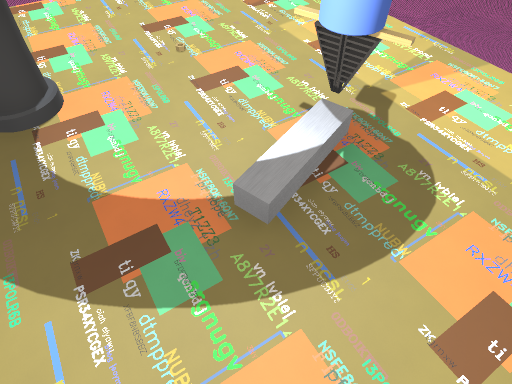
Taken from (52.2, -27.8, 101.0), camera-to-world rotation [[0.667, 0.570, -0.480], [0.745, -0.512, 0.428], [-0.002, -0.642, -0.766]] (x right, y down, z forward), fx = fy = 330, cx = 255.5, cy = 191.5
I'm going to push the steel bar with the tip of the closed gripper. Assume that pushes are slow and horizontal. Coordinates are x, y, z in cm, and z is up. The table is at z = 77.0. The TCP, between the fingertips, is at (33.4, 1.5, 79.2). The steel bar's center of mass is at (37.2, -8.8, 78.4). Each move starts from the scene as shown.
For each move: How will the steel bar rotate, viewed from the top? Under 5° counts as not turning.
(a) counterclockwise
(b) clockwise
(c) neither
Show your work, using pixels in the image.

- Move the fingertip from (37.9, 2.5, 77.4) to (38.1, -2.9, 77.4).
Center of mass: (298, 154)
Path: (369, 118) to (341, 140)
Looking along the push, its line passes 1.2 cm left of the center of mass.
The fingertip meets that side 81° from head-on, so it slides along it, and the force ends up near the center of mass.
Answer: c

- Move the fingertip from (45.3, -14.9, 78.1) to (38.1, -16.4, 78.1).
Center of mass: (298, 154)
Path: (318, 244) to (246, 201)
Looking along the push, its line passes 7.6 cm left of the center of mass.
Pushing on the left turns it clockwise.
Answer: b

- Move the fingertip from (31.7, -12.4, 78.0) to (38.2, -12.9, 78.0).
Center of mass: (298, 154)
Path: (234, 145) to (275, 183)
Looking along the push, its line passes 4.0 cm right of the center of mass.
Pushing on the right turns it counterclockwise.
Answer: a

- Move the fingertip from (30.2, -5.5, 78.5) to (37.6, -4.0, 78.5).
Center of mass: (298, 154)
Path: (273, 108) to (332, 134)
Looking along the push, its line passes 4.6 cm left of the center of mass.
Pushing on the left turns it clockwise.
Answer: b

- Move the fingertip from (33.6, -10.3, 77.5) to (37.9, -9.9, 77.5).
Center of mass: (298, 154)
Path: (262, 149) to (294, 169)
Looking along the push, its line passes 1.1 cm right of the center of mass.
Pushing on the right turns it counterclockwise.
Answer: a
